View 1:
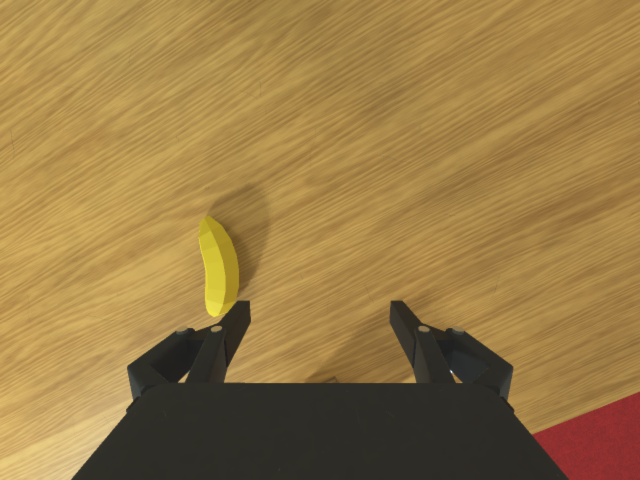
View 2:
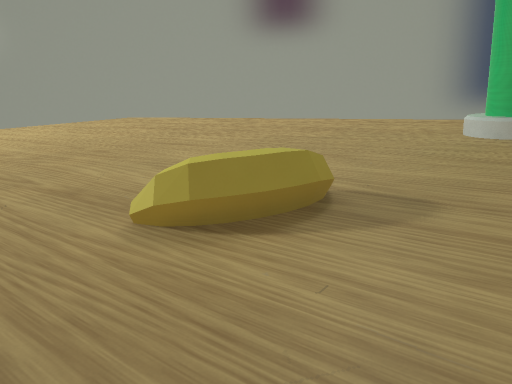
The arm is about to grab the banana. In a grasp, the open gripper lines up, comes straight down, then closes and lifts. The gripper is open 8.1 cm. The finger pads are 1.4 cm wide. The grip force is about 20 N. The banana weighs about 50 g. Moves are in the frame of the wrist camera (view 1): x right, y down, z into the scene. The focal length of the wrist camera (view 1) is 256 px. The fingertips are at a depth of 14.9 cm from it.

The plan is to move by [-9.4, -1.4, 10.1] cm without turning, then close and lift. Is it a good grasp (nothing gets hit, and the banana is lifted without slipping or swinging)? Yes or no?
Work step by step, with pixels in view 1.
Open fingertips: [181, 268] and [265, 268]
Their height above the table: 1.1 cm
Way in: clear.
The fingers overlap it by 1.7 cm from their tips.
Width at the pads: 3.2 cm
Once gripped, the pads press on it head-on.
Weight: about 50 g
Center of mass: [219, 270], 0.4 cm horizontally from the middle of where it's gripped
The pads can hold that.
Answer: Yes
